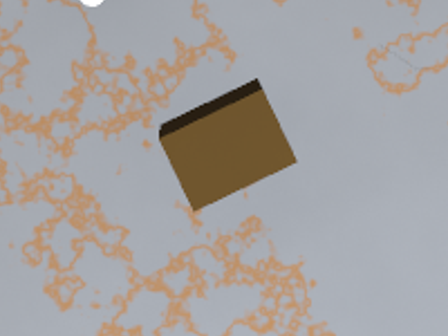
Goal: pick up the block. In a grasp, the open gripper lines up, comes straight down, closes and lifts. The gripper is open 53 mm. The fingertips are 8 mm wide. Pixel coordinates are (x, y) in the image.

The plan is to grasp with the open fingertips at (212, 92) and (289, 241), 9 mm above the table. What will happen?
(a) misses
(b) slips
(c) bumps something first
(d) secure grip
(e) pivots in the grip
d
